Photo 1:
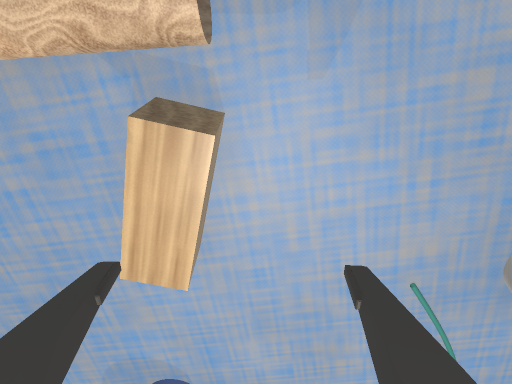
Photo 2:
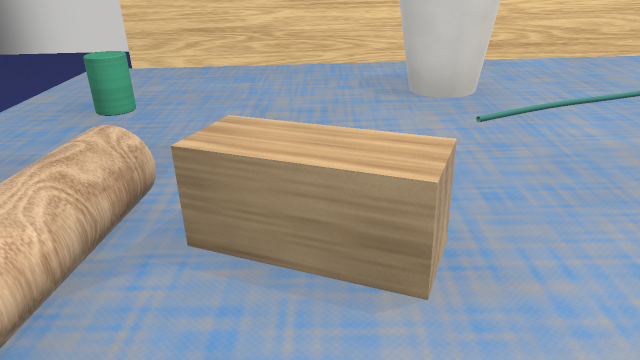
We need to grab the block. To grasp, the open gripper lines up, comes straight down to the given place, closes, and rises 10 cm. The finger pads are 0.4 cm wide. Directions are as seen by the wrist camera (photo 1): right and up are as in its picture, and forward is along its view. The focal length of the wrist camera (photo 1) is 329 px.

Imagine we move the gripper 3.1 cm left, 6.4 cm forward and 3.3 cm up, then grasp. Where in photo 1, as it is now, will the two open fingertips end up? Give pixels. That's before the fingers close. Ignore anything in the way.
(112, 179) and (256, 181)

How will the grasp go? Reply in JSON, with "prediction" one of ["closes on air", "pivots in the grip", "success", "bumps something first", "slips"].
{"prediction": "success"}

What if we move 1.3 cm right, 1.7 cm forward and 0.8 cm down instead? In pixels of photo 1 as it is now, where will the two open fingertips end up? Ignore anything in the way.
(169, 275) and (364, 278)

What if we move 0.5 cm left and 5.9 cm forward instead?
(156, 241) and (305, 243)

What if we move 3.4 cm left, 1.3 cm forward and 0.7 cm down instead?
(48, 275) and (248, 278)

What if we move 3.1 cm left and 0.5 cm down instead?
(34, 279) and (256, 282)
